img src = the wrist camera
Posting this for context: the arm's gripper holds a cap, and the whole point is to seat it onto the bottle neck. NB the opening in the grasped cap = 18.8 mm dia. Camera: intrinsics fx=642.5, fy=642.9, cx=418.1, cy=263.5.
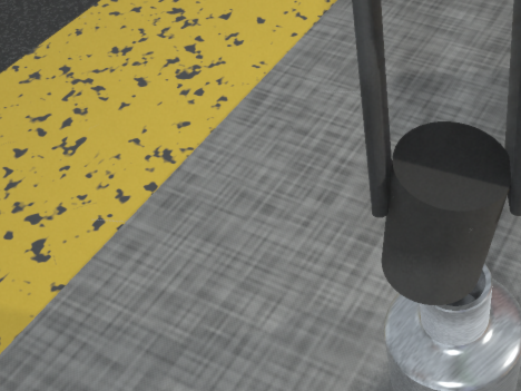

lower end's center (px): [431, 263]
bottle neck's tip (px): [455, 280]
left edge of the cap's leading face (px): [381, 259]
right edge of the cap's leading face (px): [480, 267]
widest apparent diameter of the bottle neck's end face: 74 px
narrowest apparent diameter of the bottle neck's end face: 61 px
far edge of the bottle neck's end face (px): [454, 250]
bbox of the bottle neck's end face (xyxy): [418, 251, 492, 311]
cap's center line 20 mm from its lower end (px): [444, 204]
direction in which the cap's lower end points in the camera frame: [-0.11, 0.57, 0.81]
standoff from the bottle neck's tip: 8.6 mm
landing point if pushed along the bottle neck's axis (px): [432, 285]
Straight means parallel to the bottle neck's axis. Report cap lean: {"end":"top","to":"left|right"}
{"end":"top","to":"right"}
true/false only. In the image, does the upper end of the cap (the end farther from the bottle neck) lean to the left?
false
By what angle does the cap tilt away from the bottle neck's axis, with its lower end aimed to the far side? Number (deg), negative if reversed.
0.8
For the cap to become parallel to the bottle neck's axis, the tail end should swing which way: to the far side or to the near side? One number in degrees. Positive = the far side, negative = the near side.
0.8
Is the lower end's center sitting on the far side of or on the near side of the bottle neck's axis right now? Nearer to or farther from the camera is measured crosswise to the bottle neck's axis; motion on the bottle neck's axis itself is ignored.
near side
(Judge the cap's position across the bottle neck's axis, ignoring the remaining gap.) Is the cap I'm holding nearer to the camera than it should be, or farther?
It's nearer than it should be.
